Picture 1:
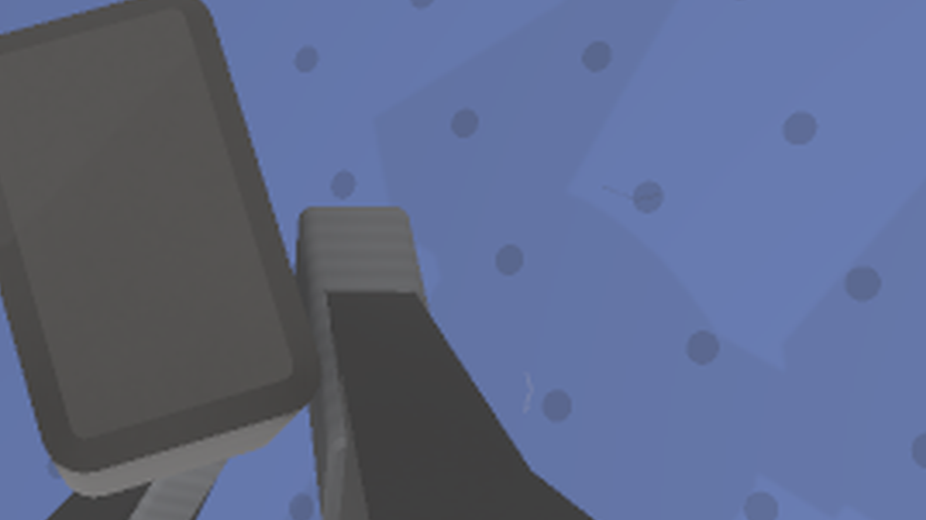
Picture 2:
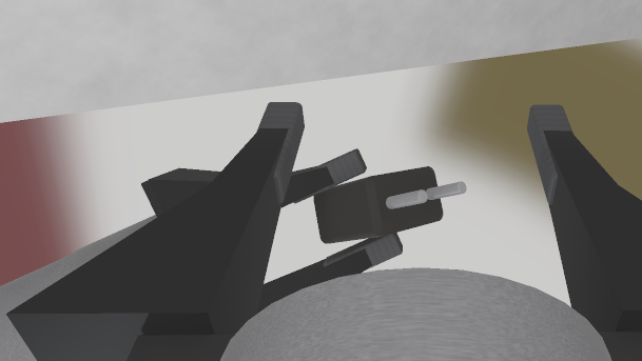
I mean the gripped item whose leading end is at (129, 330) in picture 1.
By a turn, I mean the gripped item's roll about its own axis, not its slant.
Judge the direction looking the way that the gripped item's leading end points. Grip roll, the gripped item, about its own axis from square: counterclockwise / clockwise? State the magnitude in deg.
17° counterclockwise
